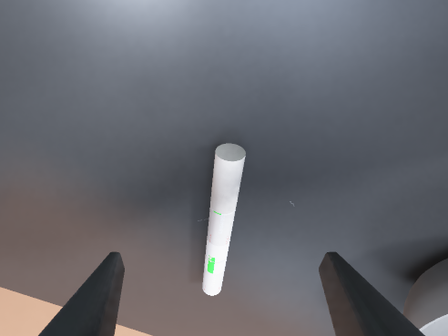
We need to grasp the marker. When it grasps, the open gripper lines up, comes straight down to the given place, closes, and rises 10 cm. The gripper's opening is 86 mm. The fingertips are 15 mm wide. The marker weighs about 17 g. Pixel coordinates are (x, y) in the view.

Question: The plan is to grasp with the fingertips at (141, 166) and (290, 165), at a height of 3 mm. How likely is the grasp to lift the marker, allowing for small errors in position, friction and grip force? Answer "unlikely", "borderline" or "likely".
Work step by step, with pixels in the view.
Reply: Way in: clear.
The fingers overlap it by 13 mm from their tips.
Width at the pads: 16 mm
Once gripped, the pads press on it head-on.
Weight: about 17 g
Center of mass: (219, 234), 57 mm horizontally from the middle of where it's gripped
The pads can hold that.
Answer: likely
